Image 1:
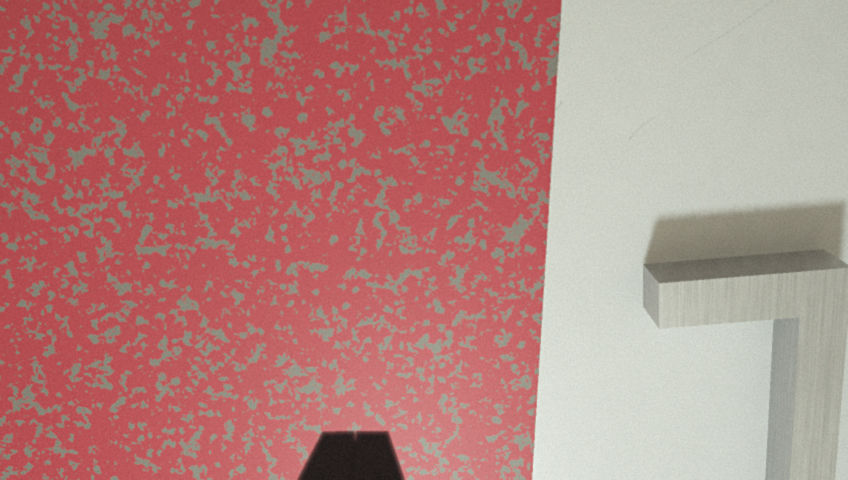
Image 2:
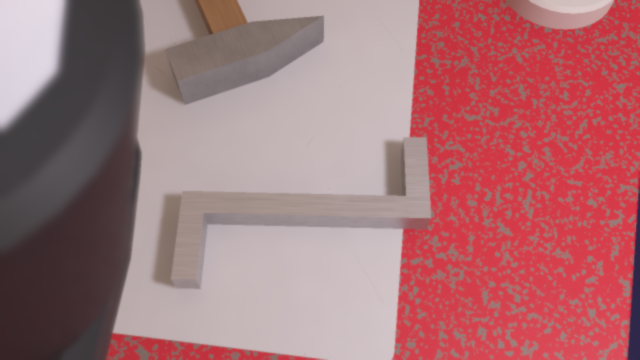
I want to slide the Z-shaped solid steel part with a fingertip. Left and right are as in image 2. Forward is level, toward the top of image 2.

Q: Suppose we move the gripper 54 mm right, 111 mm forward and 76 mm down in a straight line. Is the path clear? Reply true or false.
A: true
